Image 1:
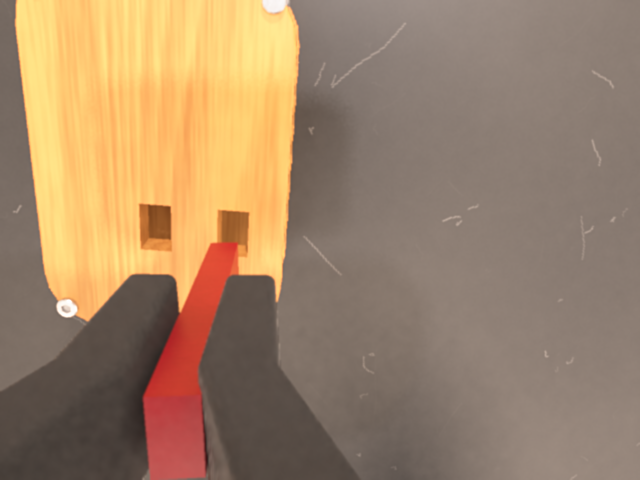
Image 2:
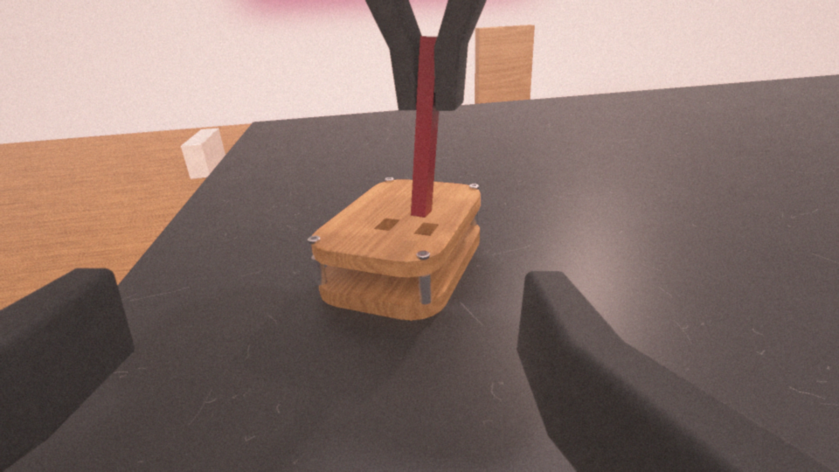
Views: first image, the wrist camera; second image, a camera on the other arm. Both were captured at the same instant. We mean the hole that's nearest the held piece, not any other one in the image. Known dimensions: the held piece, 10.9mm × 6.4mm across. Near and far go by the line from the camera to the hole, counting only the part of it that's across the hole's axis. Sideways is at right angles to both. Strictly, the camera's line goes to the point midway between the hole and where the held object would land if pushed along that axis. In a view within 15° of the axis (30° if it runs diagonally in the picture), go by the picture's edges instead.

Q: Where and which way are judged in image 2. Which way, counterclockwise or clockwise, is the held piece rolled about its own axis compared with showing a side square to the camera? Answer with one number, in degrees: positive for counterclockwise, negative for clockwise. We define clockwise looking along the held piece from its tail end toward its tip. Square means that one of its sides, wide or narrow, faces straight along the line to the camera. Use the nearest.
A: -15
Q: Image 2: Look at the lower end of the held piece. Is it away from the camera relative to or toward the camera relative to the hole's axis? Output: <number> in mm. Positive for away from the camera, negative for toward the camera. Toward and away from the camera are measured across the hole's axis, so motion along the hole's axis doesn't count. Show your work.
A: Image 2: tip at x=421, y=213, hole at x=426, y=228
Image 1: tip at x=225, y=264, hole at x=232, y=233
Let g be the gap along the axis, d the offset away from image 2's camera, and s the offset to the right in image 2
s ≈ -1.9 mm
In image 2 it looks 6.8 mm out along the axis: 0.9 g + 0.43 d = 6.8
In image 1 it looks 7.5 mm out along the axis: 0.39 g - 0.72 d - 0.57 s = 7.5
Solving: g = 9.4 mm, d = -3.8 mm
Answer: -3.8
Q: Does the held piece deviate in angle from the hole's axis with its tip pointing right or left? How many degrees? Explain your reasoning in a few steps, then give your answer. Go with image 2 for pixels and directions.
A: Tip at x=421, y=213
50 mm back along its center line: x=429, y=90
If it were straight, that would be at x=415, y=91
The difference has a component of 14.2 px right
At about 2.61 px/mm, that's 14.2 / 2.61 = 5.4 mm
Its tail end leans asin(5.4 / 50) = 6° that way, so its tip points left
Answer: Left, 6°
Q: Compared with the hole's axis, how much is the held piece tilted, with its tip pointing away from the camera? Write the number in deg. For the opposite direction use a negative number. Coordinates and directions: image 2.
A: -6
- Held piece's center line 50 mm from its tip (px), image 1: x=197, y=362
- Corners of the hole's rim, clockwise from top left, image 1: x=217, y=209, x=249, y=212, x=247, y=257, x=216, y=255
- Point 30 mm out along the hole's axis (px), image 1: x=212, y=288
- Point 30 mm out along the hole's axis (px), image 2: x=423, y=163
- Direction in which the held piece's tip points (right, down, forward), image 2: [-0.06, 0.93, 0.35]
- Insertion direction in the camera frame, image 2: [0.05, 0.89, 0.45]
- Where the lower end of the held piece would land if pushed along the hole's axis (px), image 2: x=422, y=232
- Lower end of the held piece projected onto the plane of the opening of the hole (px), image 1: x=230, y=249
